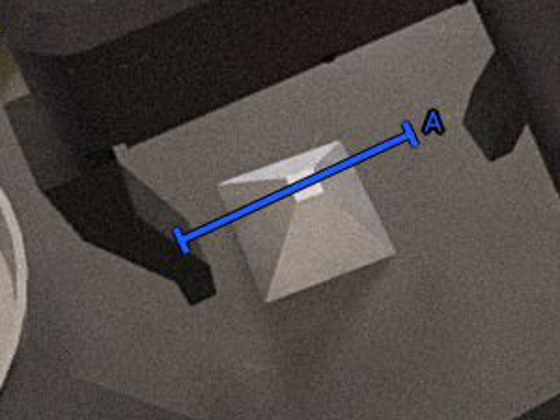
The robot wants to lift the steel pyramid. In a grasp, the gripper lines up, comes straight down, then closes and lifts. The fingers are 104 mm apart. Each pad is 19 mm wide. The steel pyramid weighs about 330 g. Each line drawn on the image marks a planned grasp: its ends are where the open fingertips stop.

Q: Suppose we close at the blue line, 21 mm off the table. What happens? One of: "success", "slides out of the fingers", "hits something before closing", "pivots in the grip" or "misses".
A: slides out of the fingers
